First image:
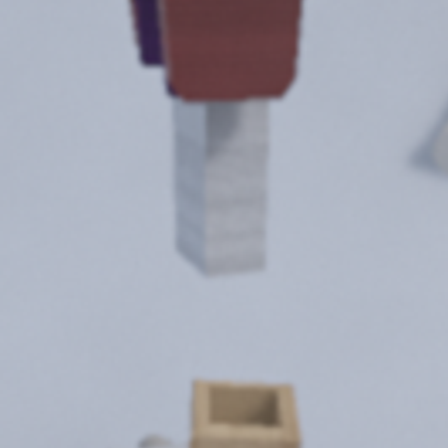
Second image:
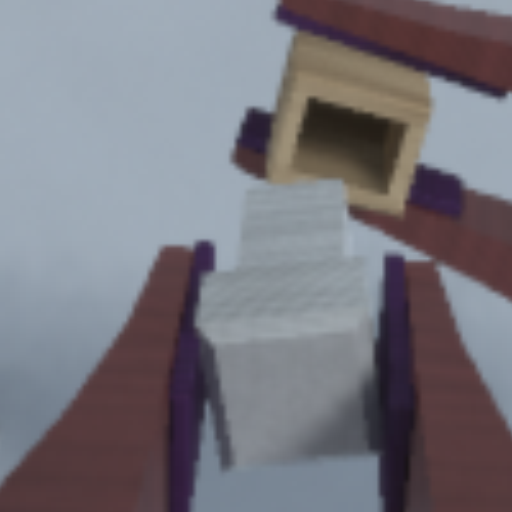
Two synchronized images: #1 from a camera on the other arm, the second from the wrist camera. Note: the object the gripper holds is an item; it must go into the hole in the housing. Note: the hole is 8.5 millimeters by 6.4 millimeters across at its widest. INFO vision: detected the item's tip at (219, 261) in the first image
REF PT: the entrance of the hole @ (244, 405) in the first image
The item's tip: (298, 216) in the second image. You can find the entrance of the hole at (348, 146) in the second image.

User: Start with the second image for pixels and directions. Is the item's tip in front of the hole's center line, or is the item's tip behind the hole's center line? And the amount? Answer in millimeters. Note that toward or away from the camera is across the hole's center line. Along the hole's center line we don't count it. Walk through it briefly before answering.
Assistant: The second image: tip at (298, 216), hole at (348, 146)
The first image: tip at (219, 261), hole at (244, 405)
Let g be the gap along the axis, d the offset away from the second image's camera, and s the offset to the right in the second image
s ≈ -3.7 mm
In the second image it looks 5.2 mm out along the axis: 0.29 g + 0.96 d + 0.04 s = 5.2
In the first image it looks 12.0 mm out along the axis: 0.92 g - 0.11 d - 0.39 s = 12.0
Solving: g = 11.7 mm, d = 2.0 mm
So: behind, 2.0 mm
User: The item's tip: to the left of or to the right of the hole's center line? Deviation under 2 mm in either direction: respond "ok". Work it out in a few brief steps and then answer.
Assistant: Tip at (298, 216), hole at (348, 146)
Gap along the axis ≈ 11.7 mm
Pushed straight in, it lands at (302, 168)
Its miss has a component of 45.3 px to the left
Scale that way ≈ 12.1 px/mm
Offset = 45.3 / 12.1 = 3.7 mm
So: left
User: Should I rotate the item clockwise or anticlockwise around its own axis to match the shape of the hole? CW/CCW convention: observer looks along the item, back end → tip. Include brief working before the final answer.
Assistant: Across its tip, its midline runs from (250, 221) to (347, 210)
Matched to the hole, that would run from (251, 204) to (345, 227)
So it's rolled about 22° anticlockwise
So: clockwise
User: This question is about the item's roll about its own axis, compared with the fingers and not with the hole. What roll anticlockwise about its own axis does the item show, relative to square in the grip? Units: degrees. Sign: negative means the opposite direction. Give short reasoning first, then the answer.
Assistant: Across its tip, its midline runs from (250, 221) to (347, 210)
Square in the fingers, that would run from (250, 213) to (347, 218)
So it's rolled about 10° anticlockwise
So: 10
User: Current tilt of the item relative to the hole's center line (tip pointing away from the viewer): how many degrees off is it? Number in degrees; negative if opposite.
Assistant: -3
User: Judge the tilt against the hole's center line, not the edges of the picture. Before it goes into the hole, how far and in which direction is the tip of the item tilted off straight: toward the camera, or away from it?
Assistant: 3° toward the camera
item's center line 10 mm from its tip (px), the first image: (219, 136)
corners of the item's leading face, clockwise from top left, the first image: (175, 251), (231, 245), (265, 271), (206, 278)
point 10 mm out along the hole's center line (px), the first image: (251, 295)
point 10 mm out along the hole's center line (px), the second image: (348, 185)
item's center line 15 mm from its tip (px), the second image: (296, 299)
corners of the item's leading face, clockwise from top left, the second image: (245, 188), (343, 177), (351, 243), (255, 253)
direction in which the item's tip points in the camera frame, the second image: [-0.05, -0.51, 0.86]
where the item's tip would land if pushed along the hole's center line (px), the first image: (213, 389)
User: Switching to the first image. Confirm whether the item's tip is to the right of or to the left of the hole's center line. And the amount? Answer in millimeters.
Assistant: left, 2.9 mm
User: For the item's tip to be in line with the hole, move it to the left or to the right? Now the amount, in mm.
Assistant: right, 2.9 mm
